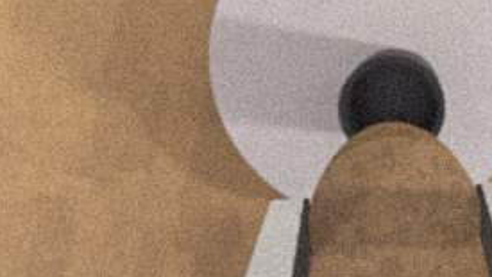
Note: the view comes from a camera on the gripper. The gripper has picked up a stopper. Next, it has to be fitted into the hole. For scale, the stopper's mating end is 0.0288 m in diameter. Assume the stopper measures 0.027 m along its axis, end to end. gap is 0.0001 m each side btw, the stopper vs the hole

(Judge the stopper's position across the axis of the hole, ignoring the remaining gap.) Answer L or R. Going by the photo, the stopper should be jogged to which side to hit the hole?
L

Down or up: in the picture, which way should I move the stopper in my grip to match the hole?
up

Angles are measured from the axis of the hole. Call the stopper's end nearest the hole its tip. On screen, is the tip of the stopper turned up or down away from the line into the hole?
up

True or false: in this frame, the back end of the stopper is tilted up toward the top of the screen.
False

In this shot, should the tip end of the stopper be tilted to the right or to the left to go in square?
It should be tilted to the right.

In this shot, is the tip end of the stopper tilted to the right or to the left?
It's tilted to the left.
